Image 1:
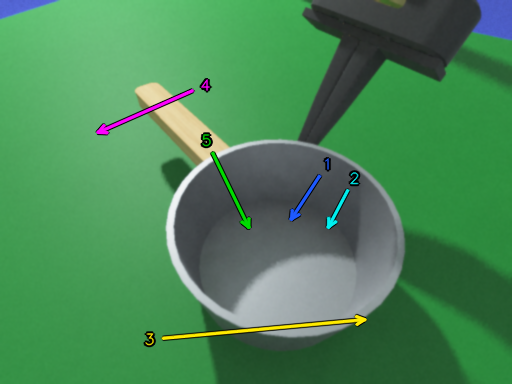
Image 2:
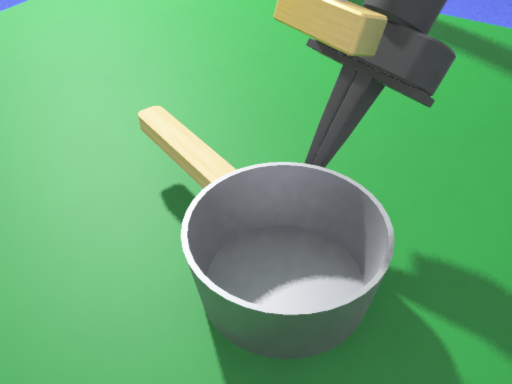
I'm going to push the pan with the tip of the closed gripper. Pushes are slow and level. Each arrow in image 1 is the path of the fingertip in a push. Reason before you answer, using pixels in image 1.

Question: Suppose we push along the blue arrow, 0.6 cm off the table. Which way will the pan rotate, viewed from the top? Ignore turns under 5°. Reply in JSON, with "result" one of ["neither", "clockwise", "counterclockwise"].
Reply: Center of mass: [271, 237]
Path: [319, 176] to [291, 219]
Looking along the push, its line passes 0.1 cm left of the center of mass.
That leaves almost no lever to turn it.
Answer: {"result": "neither"}
